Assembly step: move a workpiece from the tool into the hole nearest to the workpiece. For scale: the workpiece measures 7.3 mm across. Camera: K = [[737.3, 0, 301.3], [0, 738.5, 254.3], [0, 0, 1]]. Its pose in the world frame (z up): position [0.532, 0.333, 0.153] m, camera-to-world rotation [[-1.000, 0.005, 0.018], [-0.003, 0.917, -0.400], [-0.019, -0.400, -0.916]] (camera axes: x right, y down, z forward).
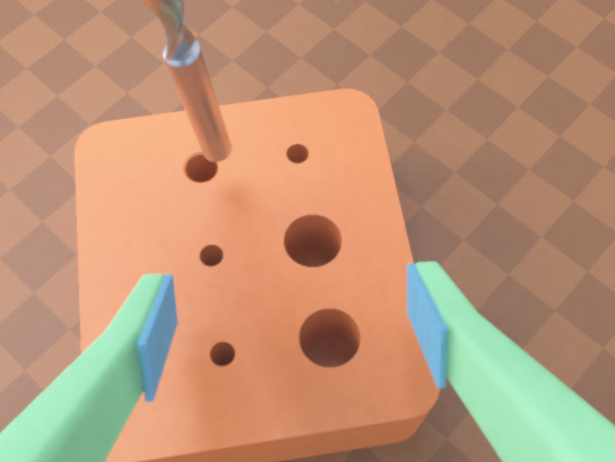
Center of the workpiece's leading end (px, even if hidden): (217, 150)
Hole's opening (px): (201, 167)
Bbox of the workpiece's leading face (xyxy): [205, 139, 229, 160]
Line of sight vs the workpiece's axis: 31°
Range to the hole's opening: 19.7 cm
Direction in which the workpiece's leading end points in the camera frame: [0.07, 0.36, 0.93]
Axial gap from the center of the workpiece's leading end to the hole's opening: 15.0 mm
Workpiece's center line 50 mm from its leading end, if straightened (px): (183, 2)
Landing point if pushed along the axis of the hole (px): (224, 180)
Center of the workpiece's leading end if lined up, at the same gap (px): (192, 135)

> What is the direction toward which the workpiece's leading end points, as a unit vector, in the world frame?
[-0.06, -0.04, -1.00]

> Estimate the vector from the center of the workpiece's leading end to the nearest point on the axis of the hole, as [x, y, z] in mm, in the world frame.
[6.3, -4.1, 0.0]

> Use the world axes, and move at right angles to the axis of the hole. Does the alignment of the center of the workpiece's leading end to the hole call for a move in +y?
No

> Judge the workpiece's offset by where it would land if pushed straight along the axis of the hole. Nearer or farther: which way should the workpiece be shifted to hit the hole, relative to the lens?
Farther

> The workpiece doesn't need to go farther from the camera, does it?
Yes, it does.

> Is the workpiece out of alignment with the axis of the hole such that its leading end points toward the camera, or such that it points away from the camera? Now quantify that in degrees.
Away, 2°

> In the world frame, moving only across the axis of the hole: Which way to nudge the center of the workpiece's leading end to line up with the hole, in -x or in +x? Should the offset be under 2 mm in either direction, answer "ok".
+x

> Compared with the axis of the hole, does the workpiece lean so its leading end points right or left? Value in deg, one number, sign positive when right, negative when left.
+4

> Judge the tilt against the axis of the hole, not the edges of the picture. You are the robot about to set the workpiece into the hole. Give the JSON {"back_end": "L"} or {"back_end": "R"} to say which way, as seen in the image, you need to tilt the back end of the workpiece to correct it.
{"back_end": "R"}
